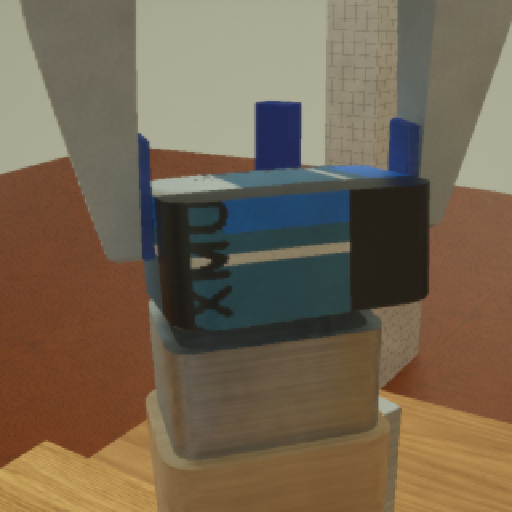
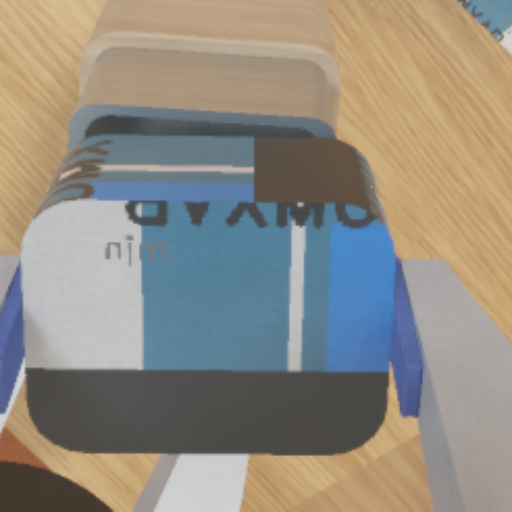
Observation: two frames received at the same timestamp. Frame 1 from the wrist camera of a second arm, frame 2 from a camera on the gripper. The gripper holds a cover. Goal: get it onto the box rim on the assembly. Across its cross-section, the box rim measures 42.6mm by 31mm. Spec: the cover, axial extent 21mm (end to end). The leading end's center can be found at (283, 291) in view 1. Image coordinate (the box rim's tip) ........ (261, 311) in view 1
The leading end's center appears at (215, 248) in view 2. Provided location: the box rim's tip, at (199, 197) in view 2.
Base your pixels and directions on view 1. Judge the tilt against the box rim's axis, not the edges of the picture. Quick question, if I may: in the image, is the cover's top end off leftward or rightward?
It is off 2° leftward.
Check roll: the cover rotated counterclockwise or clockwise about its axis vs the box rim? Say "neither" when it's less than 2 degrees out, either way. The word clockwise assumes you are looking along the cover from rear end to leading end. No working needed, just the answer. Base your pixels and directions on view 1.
counterclockwise
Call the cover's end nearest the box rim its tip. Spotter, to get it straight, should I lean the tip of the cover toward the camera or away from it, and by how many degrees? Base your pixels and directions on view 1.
Away from the camera, 5°
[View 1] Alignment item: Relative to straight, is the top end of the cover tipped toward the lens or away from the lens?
The top end is tipped 5° away from the lens.
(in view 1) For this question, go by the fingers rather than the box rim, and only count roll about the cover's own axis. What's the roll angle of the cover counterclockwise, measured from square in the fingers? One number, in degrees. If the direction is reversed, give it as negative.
0
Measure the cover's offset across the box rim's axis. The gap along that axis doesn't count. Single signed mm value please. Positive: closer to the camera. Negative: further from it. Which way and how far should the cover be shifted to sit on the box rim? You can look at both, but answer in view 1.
-4.2
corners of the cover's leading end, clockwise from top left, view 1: (140, 284), (358, 258), (444, 299), (178, 337)
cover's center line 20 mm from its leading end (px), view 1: (279, 187)
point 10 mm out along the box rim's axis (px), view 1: (260, 264)
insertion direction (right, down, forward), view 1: [-0.02, 0.90, 0.43]
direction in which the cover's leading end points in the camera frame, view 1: [0.02, 0.94, 0.34]
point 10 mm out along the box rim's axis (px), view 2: (195, 234)
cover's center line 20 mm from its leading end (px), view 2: (208, 325)
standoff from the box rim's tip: 6.0 mm
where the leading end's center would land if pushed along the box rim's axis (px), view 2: (216, 226)
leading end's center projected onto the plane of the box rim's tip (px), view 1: (283, 319)
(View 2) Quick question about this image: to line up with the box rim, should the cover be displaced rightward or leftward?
It should be displaced leftward.
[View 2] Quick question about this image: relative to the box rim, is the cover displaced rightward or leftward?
It's displaced rightward.
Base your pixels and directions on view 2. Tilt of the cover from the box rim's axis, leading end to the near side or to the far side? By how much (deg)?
far side, 6 degrees
